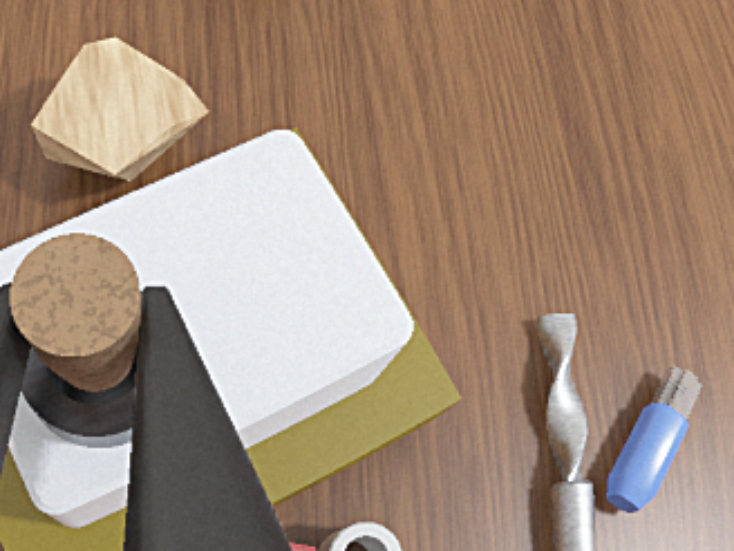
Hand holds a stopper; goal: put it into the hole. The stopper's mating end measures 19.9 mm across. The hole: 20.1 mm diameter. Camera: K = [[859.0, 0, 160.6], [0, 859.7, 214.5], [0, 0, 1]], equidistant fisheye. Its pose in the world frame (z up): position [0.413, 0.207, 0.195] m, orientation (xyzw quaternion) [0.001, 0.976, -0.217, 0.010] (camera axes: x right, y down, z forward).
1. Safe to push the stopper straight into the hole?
Yes. It's lined up and straight, so guide it straight in.
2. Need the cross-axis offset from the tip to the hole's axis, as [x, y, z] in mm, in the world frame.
[0.1, 0.0, 0.0]
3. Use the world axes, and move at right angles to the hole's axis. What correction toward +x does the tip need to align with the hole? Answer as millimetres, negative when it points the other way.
0.1
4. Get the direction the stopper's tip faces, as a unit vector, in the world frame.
[0.00, 0.00, -1.00]
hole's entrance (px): (95, 355)
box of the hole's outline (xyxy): [45, 308, 145, 404]
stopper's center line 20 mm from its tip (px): (84, 323)
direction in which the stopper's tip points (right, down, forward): [0.02, 0.42, 0.91]
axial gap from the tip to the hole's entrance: 1.1 mm
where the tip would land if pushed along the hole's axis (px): (95, 356)
